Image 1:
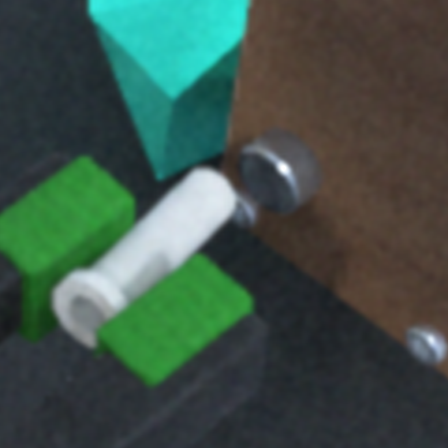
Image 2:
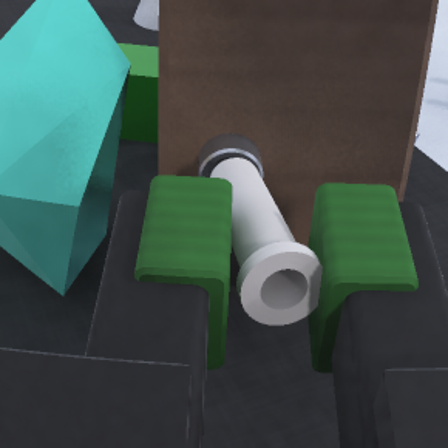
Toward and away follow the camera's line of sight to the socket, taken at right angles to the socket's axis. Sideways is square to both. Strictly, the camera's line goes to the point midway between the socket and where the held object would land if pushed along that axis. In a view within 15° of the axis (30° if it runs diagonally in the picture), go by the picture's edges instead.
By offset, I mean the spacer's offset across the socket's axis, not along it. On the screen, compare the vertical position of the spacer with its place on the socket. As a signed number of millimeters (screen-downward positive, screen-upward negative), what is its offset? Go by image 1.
-3.1 mm
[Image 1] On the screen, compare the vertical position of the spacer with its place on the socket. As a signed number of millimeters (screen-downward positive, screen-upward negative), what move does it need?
+3.1 mm
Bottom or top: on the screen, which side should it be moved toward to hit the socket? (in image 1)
bottom
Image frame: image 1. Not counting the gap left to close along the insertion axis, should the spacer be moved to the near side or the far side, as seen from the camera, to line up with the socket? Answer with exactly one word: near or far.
far
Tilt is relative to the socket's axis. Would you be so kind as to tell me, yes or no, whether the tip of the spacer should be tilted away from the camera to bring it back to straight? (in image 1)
No
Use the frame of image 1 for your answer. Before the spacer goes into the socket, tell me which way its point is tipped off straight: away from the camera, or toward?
Away
